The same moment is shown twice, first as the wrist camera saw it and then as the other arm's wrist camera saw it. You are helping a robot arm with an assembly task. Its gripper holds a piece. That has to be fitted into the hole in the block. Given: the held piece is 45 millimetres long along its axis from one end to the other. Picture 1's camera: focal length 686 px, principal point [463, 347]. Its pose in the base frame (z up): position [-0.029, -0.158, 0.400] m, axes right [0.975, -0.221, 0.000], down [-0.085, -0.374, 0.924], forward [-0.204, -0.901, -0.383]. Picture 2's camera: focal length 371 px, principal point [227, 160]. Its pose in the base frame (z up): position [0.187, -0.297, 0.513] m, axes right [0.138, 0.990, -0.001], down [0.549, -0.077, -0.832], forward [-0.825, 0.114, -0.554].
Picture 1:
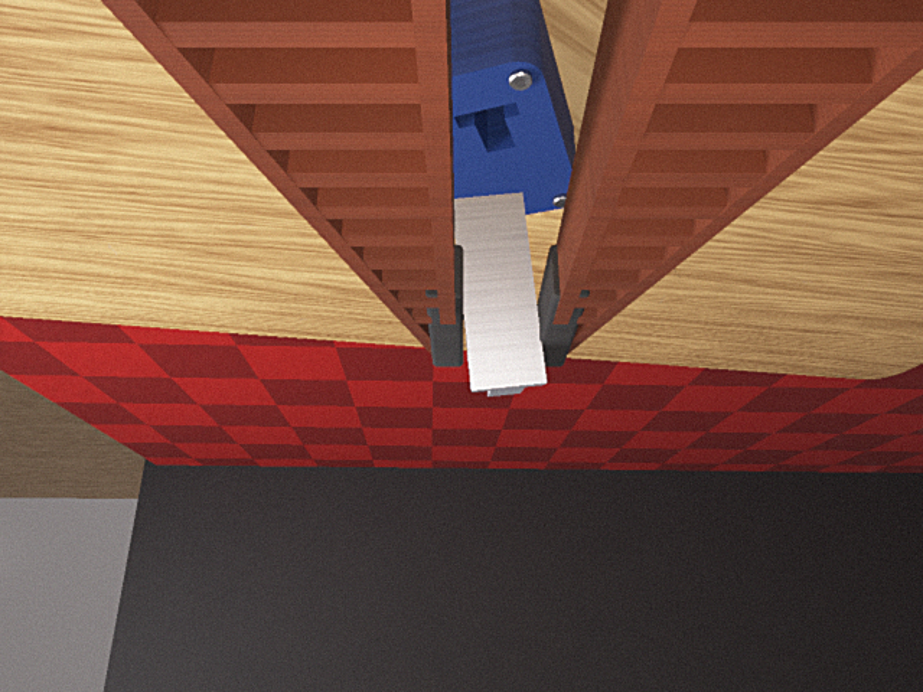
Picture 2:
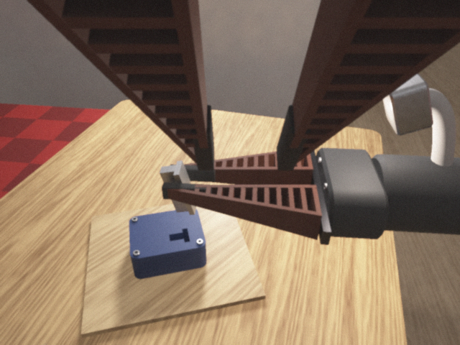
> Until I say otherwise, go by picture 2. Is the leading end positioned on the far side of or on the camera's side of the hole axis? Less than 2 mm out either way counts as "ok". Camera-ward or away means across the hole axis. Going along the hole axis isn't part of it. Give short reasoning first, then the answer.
Picture 2: leading end at [186, 208], hole at [179, 236]
Picture 1: leading end at [485, 209], hole at [493, 130]
Let g be the gap along the axis, d the offset away from picture 2's camera, and s the offset to the right in picture 2
s ≈ 8.9 mm
In picture 2 it looks 22.5 mm out along the axis: 0.71 g + 0.7 d - 0.01 s = 22.5
In picture 1 it looks -2.3 mm across the axis (right is positive): -0.98 d - 0.19 s = -2.3
Solving: g = 31.2 mm, d = 0.6 mm
So: ok
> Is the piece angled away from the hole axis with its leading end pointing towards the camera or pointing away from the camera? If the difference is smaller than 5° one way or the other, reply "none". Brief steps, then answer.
Leading end at [186, 208]
30 mm back along its center line: [176, 182]
If it were straight, that would be at [184, 179]
The difference has a component of 1.1 px towards the camera
At about 0.74 px/mm, that's 1.1 / 0.74 = 1.5 mm
Its tail end leans asin(1.5 / 30) = 3° that way, so its leading end points away from the camera
So: none
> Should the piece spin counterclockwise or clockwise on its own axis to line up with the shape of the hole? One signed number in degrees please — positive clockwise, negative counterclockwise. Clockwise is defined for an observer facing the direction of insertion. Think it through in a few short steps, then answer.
Across its leading end, its midline runs from [177, 209] to [196, 207]
Matched to the hole, that would run from [177, 211] to [196, 205]
So it's rolled about 18° clockwise
So: -18
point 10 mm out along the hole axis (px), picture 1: [493, 160]
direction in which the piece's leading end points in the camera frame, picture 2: [0.22, 0.76, 0.61]
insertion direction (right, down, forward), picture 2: [0.00, 0.83, 0.55]
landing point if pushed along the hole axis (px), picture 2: [188, 234]
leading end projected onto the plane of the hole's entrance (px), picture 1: [484, 108]
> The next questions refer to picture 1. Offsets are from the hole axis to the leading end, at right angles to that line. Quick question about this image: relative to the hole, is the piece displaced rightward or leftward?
It's displaced leftward.
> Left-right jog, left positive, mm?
-2.3 mm
